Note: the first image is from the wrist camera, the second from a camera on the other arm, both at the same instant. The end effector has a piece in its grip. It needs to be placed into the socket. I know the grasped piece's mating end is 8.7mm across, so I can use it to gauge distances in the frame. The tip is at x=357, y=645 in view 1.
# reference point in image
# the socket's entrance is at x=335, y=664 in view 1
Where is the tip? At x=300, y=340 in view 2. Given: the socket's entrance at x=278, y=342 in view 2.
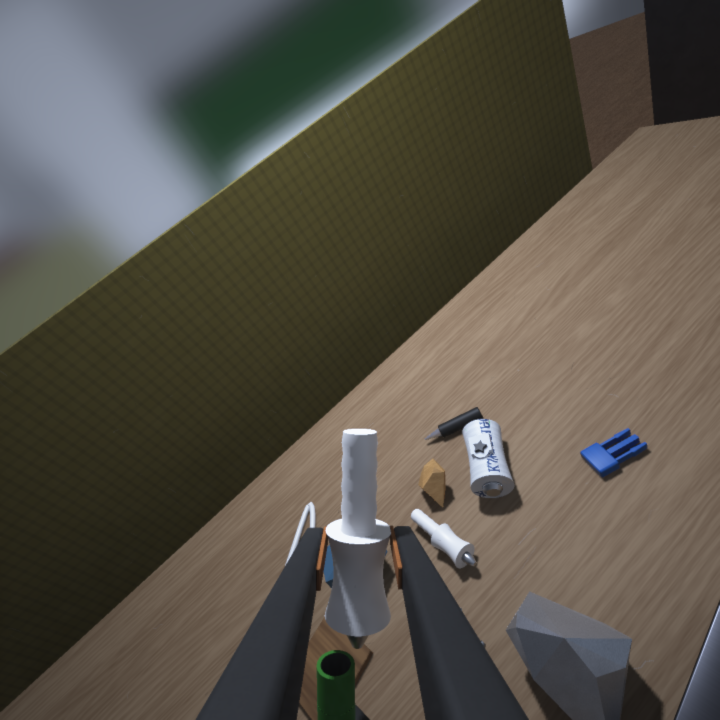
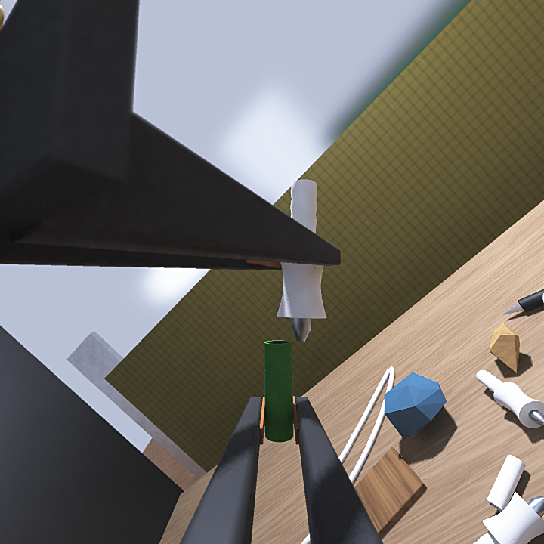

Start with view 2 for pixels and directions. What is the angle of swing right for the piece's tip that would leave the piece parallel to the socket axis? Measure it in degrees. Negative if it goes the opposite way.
+2

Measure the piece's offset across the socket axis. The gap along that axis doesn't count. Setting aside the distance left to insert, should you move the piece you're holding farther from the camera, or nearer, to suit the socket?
Nearer

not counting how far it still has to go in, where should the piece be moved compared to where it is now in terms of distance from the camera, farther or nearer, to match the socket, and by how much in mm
nearer, 2.8 mm

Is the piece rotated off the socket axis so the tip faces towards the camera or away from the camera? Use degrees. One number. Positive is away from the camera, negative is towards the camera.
-1

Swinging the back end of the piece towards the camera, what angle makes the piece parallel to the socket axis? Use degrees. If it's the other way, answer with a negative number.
+1

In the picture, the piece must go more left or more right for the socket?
More left
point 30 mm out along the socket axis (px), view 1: x=334, y=574
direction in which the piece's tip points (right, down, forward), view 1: [-0.01, 1.00, -0.01]
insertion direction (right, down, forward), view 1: [0.01, 1.00, 0.03]
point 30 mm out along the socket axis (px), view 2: x=277, y=275
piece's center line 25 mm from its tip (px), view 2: x=302, y=285
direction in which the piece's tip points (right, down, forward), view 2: [-0.03, 0.99, -0.11]
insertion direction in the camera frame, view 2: [0.01, 1.00, -0.09]
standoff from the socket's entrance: 0.2 mm
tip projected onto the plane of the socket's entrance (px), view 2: x=300, y=341
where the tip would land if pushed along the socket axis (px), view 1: x=357, y=645

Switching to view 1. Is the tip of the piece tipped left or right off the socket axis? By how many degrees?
1° left
